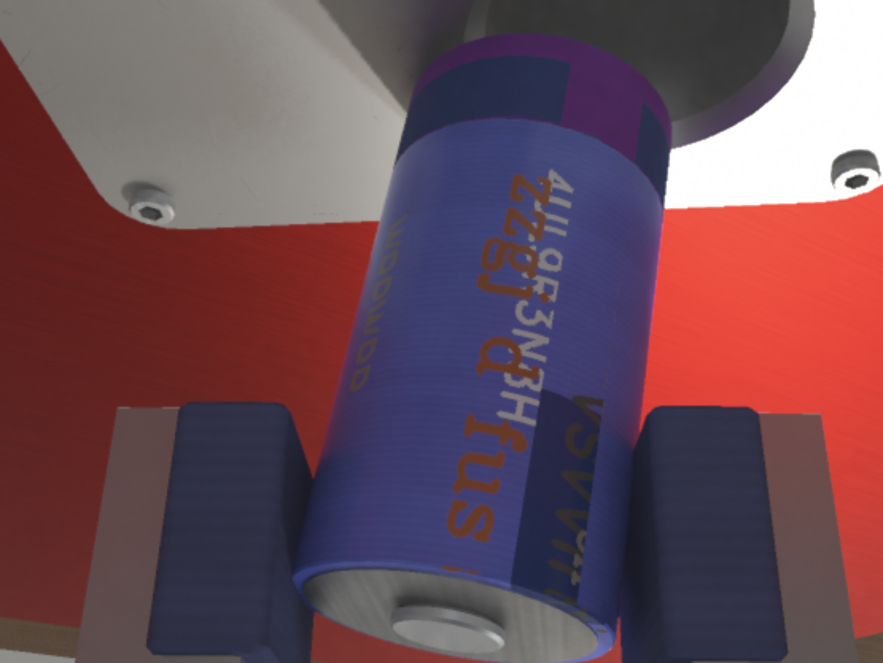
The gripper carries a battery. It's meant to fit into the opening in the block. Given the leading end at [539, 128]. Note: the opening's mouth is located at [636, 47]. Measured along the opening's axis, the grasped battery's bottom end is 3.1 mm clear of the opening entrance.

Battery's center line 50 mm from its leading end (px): [449, 621]
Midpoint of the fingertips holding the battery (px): [467, 459]
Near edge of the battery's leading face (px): [529, 29]
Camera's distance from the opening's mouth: 10.8 cm
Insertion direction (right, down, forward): [0.01, -0.89, 0.45]
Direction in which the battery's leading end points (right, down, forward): [0.18, -0.88, 0.45]
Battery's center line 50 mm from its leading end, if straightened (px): [553, 631]
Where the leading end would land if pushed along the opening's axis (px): [538, 104]

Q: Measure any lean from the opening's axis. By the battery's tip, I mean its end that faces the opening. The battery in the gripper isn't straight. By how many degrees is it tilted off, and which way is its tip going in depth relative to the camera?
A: 2°, tip away from the camera

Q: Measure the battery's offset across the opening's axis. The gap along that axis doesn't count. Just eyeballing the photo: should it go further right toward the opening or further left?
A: It should go further right.

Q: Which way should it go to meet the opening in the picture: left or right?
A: Right

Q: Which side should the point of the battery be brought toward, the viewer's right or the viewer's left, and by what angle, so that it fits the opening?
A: The viewer's left, 9°

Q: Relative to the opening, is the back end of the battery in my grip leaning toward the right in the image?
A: No

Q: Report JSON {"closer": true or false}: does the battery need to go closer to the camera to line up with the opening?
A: {"closer": true}

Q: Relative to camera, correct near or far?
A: Near
